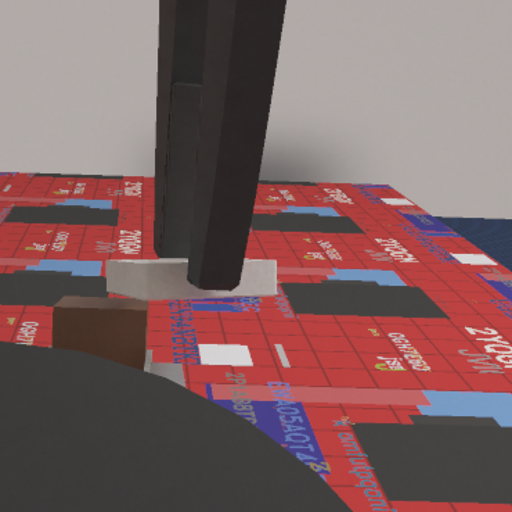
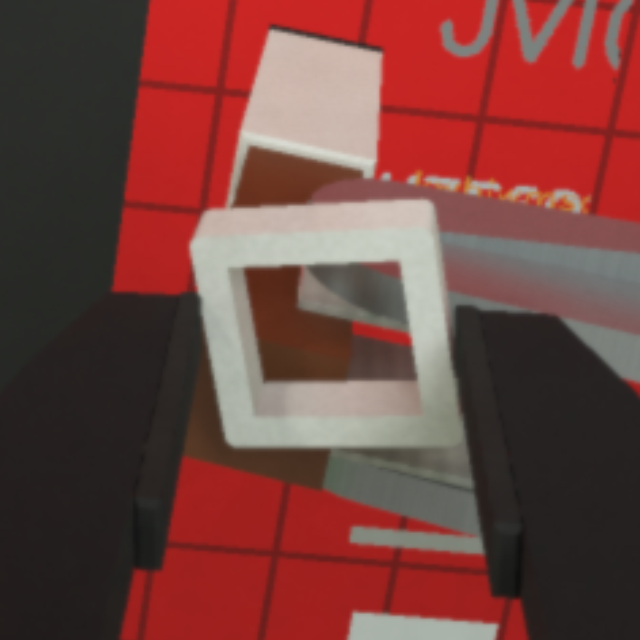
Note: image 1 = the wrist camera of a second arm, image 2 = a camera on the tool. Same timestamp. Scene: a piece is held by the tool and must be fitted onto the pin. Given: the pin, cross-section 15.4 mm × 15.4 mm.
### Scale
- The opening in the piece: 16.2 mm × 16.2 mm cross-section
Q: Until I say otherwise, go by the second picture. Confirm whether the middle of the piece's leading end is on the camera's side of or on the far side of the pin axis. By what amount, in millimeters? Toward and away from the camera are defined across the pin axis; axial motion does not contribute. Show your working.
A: The second picture: leading end at (331, 308), pin at (261, 408)
The first picture: leading end at (187, 294), pin at (103, 302)
Let g be the gap along the axis, d the offset away from the second picture's camera, and s the offset to the right in the second picture
s ≈ 5.5 mm
In the second picture it looks -10.4 mm out along the axis: 0.56 g + 0.83 d - 0.03 s = -10.4
In the first picture it looks 1.8 mm out along the axis: 0.99 g - 0.12 s = 1.8
Solving: g = 2.5 mm, d = -14.0 mm
Answer: camera's side, 14.0 mm
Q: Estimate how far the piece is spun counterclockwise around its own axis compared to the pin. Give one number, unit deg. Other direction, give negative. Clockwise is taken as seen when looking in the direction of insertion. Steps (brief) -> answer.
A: Across its leading end, its midline runs from (218, 311) to (449, 304)
Matched to the pin, that would run from (218, 278) to (447, 339)
So it's rolled about 19° counterclockwise
Answer: 19
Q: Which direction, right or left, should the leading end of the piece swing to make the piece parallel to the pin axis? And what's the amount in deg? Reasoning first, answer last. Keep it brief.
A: Leading end at (331, 308)
10 mm back along its center line: (319, 368)
If it were straight, that would be at (325, 365)
The difference has a component of 5.5 px left
At about 11.16 px/mm, that's 5.5 / 11.16 = 0.5 mm
Its tail end leans asin(0.5 / 10) = 3° that way, so its leading end points right
Answer: left, 3°
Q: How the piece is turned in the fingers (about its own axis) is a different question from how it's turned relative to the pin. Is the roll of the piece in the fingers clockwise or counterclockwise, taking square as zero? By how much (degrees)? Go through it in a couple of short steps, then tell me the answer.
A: Across its leading end, its midline runs from (218, 311) to (449, 304)
Square in the fingers, that would run from (217, 296) to (450, 321)
So it's rolled about 9° counterclockwise
Answer: counterclockwise, 9°
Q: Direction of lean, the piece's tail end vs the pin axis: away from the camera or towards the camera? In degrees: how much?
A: away, 3°
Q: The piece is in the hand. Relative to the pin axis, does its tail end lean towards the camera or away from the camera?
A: away
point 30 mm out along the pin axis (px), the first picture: (109, 129)
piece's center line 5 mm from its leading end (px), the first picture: (187, 264)
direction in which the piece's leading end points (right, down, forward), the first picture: [0.01, 1.00, -0.07]
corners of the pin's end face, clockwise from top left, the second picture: (200, 324), (350, 361), (321, 491), (175, 454)
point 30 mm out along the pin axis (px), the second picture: (224, 626)
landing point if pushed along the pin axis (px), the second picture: (332, 295)
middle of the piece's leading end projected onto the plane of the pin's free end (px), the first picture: (187, 309)
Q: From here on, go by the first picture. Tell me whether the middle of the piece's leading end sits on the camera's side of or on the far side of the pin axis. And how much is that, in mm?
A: camera's side, 5.0 mm
